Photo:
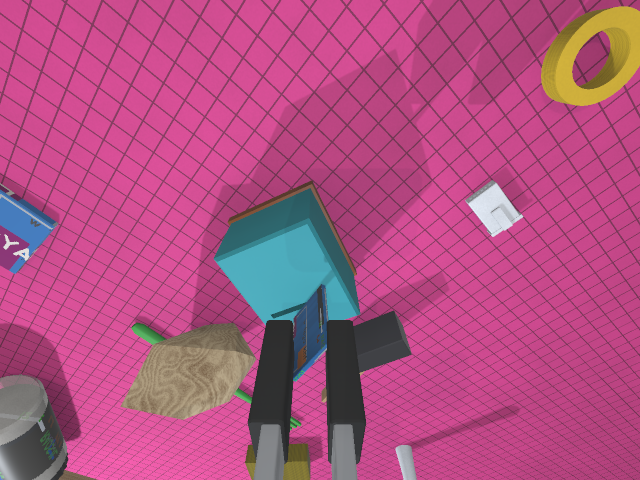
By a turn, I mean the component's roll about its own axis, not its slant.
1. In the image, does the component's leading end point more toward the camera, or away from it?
away
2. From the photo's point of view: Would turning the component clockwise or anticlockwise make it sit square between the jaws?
anticlockwise
